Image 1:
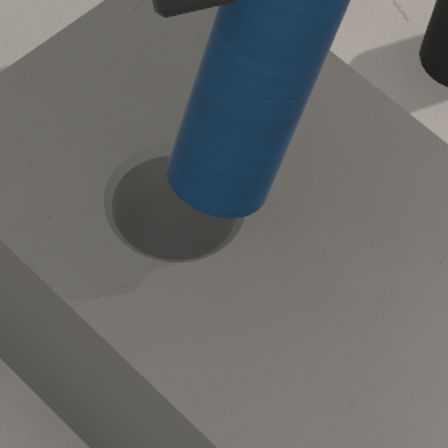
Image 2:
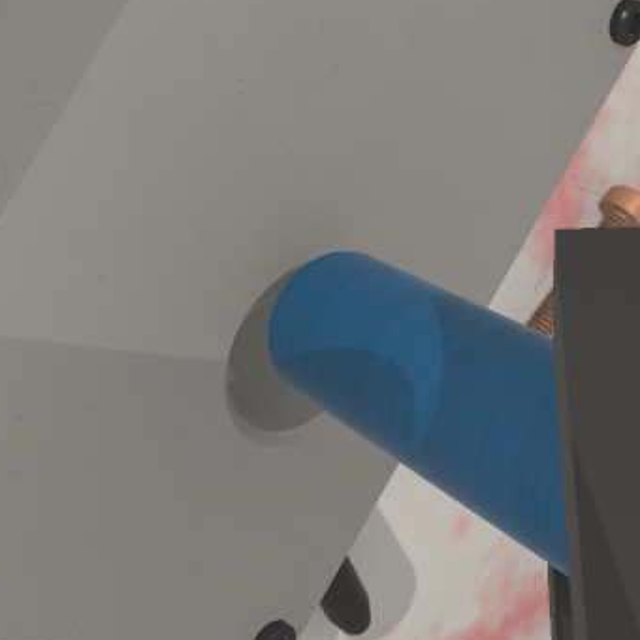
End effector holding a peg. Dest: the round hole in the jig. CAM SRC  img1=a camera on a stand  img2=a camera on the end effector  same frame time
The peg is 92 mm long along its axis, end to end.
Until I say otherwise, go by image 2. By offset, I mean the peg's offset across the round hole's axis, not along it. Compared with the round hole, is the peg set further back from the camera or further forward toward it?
Further forward
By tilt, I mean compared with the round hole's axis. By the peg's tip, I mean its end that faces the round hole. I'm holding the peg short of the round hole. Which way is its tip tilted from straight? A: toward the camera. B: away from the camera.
B
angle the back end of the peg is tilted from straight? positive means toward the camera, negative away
+15°
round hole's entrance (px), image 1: (174, 202)
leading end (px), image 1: (217, 180)
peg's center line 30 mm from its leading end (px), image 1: (273, 30)
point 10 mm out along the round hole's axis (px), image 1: (178, 165)
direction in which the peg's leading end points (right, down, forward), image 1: [-0.20, 0.56, 0.80]
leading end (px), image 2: (338, 327)
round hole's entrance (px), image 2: (308, 354)
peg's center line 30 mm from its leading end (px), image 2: (497, 415)
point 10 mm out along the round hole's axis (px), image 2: (366, 388)
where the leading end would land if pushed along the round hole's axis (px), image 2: (302, 306)
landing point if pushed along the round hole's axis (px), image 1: (214, 202)
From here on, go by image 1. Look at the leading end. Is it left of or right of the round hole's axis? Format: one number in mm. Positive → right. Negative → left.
+6.6
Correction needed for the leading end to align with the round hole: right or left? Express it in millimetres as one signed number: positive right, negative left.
-6.6
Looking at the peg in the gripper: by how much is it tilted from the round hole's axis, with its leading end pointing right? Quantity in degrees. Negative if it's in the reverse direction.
-9
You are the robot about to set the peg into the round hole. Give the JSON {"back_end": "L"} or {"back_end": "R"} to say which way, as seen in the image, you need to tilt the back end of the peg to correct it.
{"back_end": "L"}
